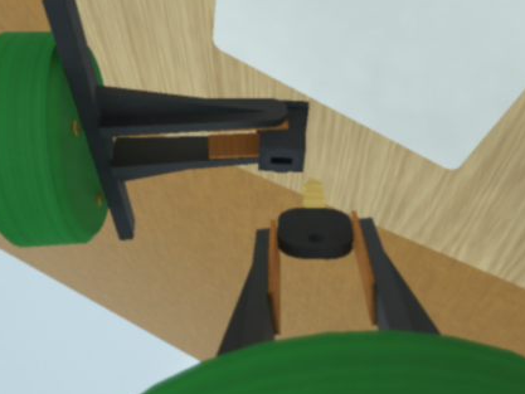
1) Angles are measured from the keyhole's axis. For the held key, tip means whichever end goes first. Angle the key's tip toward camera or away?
toward
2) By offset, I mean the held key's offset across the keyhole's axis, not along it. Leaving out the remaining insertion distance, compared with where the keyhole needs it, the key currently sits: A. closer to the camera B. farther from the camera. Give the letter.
A
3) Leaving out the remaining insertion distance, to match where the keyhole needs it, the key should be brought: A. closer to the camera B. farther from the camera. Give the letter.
B
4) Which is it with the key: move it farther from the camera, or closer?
Move it farther from the camera, 7 mm.
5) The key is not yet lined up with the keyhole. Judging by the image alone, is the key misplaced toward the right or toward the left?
Toward the right
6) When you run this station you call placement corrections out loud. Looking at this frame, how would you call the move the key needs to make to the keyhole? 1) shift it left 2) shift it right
1
